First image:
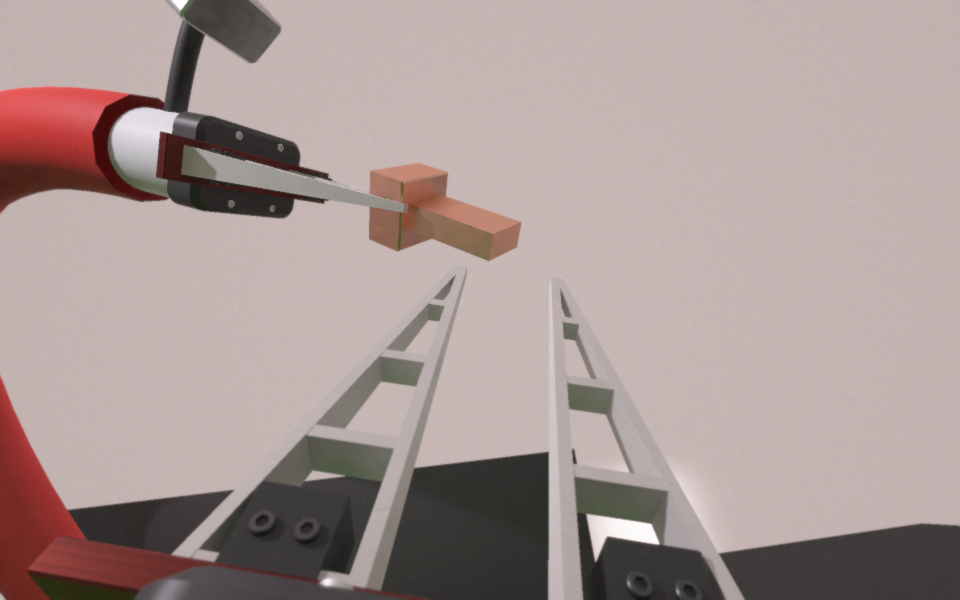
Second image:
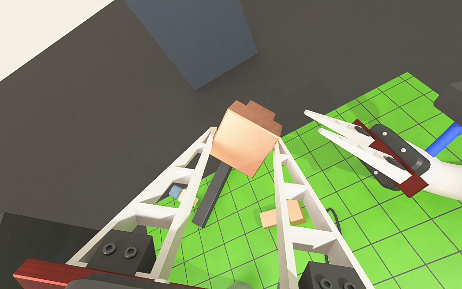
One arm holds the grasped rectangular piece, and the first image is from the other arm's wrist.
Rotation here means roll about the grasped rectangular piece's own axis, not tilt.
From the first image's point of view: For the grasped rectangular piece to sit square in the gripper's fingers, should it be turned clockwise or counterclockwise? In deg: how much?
clockwise, 19°

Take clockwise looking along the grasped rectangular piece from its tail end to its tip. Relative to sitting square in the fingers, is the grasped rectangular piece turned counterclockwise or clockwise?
clockwise
